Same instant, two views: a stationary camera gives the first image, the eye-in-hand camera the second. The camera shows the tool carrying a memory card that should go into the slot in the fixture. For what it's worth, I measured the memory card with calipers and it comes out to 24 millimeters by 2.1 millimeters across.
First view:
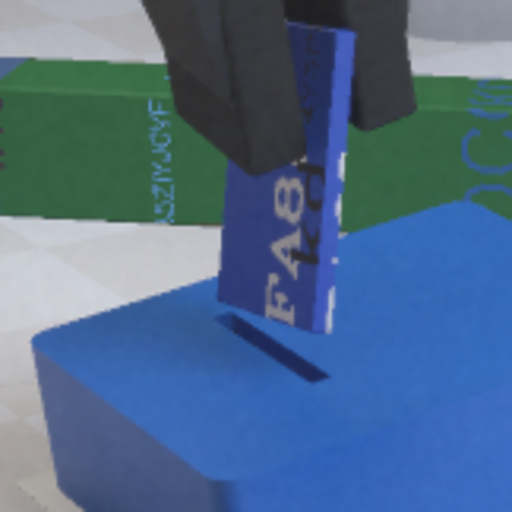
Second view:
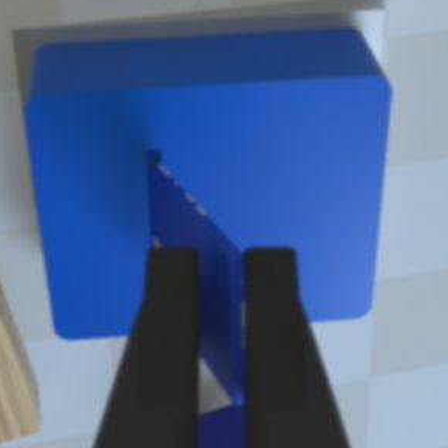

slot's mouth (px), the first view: (270, 346)
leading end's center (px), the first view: (271, 317)
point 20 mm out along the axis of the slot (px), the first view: (243, 176)
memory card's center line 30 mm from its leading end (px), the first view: (293, 41)
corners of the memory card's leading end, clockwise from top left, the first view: (216, 301), (233, 301), (330, 334), (312, 334)
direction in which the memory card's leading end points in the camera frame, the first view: [-0.10, 0.99, 0.11]
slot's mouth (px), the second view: (156, 210)
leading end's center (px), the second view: (158, 231)
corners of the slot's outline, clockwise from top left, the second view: (145, 149), (160, 148), (166, 267), (152, 268)
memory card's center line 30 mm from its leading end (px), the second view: (233, 325)
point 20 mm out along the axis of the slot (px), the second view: (162, 289)
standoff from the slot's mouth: 3.9 mm
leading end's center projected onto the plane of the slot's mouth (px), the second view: (157, 217)
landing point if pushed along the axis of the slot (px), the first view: (276, 349)
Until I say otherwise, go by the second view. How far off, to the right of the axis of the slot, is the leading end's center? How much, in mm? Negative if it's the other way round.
0.1
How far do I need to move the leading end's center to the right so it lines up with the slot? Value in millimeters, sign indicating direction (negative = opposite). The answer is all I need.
-0.1
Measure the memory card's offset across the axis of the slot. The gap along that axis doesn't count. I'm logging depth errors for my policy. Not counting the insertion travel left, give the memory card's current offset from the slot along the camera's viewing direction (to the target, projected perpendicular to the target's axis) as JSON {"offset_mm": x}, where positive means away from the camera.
{"offset_mm": 1.3}
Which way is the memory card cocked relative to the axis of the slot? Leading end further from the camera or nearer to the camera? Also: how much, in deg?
further, 8°
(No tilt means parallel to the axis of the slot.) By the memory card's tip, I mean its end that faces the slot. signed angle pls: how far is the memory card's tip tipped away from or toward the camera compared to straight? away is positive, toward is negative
+8°
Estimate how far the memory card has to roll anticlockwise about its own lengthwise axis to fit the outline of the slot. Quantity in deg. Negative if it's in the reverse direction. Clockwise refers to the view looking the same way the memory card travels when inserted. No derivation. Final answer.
1
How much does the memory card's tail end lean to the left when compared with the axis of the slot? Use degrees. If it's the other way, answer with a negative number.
-18
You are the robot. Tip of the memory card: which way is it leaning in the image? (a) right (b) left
b
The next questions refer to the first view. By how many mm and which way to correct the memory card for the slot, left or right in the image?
0.7 mm left
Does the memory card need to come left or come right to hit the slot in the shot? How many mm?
Left, 0.7 mm
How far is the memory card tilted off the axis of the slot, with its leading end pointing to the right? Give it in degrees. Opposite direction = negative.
-13
